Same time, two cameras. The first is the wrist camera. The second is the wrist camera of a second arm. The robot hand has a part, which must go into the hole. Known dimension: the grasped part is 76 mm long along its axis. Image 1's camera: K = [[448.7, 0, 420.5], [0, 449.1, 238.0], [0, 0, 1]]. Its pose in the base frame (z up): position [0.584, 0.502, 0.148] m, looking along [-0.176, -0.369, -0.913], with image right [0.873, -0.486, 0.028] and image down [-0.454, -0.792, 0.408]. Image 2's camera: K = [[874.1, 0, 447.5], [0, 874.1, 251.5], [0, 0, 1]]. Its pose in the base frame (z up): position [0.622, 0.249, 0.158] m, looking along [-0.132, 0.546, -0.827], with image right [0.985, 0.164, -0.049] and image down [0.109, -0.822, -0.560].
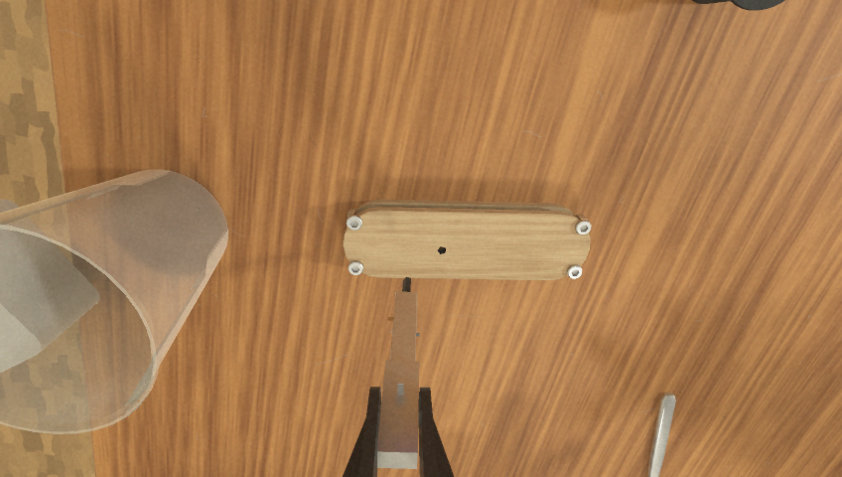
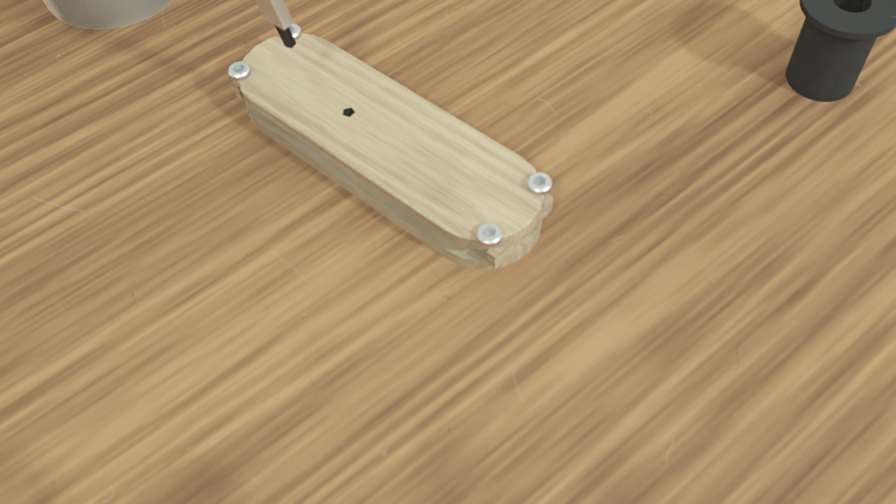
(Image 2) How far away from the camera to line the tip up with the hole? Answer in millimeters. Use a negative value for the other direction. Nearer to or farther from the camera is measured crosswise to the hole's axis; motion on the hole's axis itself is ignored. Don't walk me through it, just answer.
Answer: -10
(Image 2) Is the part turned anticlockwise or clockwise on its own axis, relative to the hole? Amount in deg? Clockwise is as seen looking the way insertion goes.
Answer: Unclear from this view: probably between 19° clockwise and 10° anticlockwise. I'd look again from closer, or from another side.
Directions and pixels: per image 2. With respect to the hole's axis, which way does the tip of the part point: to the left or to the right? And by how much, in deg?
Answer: right, 8°
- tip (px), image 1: [407, 279]
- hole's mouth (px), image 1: [441, 250]
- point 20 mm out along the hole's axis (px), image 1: [445, 271]
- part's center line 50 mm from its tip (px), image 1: [401, 379]
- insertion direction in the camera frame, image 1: [-0.03, -0.41, 0.91]
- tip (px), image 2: [291, 44]
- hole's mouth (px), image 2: [348, 112]
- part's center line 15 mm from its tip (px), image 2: [272, 7]
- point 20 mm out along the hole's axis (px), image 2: [338, 62]
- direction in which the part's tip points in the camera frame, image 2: [0.17, 0.47, 0.87]
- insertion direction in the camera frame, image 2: [0.05, 0.56, 0.83]
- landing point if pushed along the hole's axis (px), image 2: [304, 96]
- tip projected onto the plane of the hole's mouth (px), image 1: [407, 256]
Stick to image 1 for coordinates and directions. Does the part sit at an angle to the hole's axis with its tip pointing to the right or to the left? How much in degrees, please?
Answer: right, 3°
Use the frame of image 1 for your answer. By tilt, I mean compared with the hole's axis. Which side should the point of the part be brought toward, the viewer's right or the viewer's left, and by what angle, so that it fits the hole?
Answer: The viewer's left, 3°
